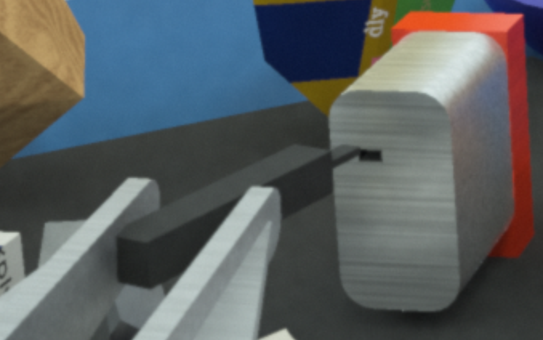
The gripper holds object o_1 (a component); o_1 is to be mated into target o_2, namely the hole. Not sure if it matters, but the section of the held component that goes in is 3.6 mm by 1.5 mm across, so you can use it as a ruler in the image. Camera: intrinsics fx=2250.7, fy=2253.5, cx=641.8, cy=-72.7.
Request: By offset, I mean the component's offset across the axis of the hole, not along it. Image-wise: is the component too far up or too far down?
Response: Too far up

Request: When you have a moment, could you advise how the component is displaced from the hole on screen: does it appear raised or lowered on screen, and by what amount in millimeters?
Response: Raised, 5 mm

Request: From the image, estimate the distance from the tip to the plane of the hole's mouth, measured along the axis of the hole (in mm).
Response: 10 mm

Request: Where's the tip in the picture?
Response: [352, 149]

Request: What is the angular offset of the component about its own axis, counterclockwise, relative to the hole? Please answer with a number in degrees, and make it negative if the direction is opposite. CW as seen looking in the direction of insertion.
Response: 0

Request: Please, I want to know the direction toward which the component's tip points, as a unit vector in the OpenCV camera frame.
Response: [0.49, -0.22, 0.84]

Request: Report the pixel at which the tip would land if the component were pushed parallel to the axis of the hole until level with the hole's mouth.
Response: [370, 131]

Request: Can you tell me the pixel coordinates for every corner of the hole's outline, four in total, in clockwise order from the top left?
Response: [358, 150], [380, 150], [381, 161], [359, 160]

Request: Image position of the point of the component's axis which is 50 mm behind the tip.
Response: [159, 246]

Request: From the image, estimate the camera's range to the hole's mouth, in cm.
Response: 40.7 cm

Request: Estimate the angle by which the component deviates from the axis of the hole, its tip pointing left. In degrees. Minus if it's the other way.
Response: -17

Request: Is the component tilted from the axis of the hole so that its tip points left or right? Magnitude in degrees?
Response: Right, 17°

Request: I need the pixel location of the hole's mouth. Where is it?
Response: [370, 155]

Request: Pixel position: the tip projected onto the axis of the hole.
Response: [352, 174]
